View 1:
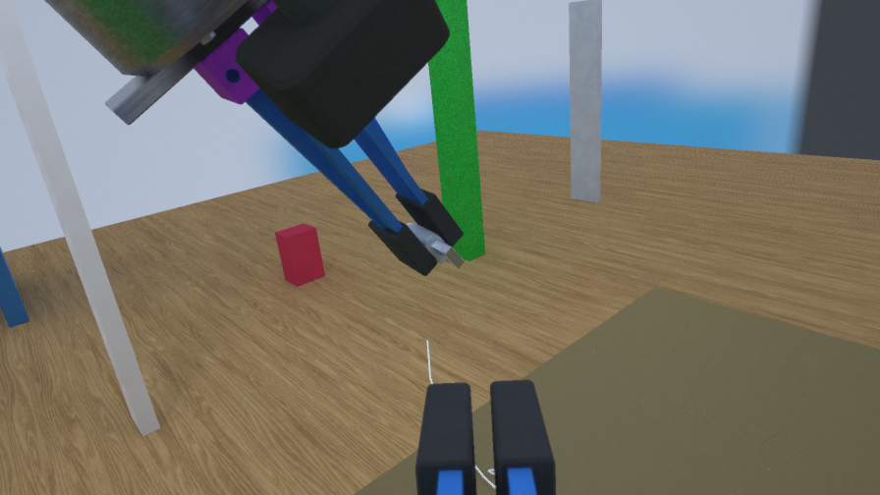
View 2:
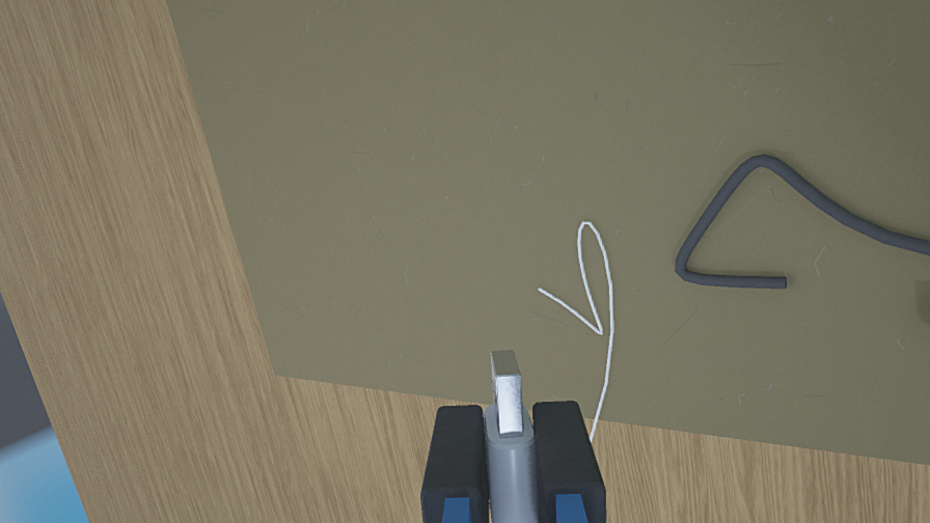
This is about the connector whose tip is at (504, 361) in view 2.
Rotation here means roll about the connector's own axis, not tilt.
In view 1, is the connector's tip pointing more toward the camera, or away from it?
toward

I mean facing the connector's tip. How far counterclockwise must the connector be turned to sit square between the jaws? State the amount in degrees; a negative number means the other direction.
-4

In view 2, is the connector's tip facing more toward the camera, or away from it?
toward
